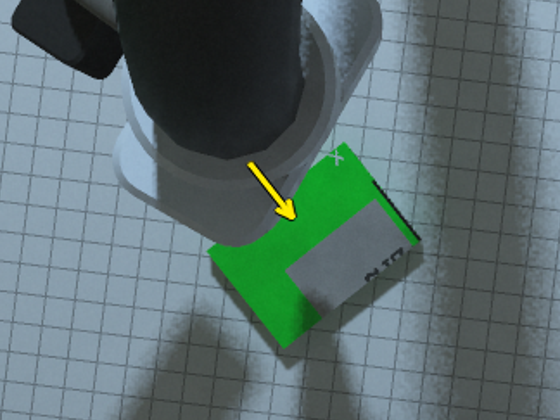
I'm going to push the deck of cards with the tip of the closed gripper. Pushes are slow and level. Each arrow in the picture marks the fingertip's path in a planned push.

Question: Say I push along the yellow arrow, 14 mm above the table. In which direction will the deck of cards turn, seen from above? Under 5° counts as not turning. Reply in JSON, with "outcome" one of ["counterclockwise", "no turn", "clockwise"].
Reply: {"outcome": "no turn"}

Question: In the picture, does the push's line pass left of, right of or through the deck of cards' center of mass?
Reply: Through it

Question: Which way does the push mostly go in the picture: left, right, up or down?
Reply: down

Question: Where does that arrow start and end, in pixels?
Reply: From (250, 164) to (292, 216)
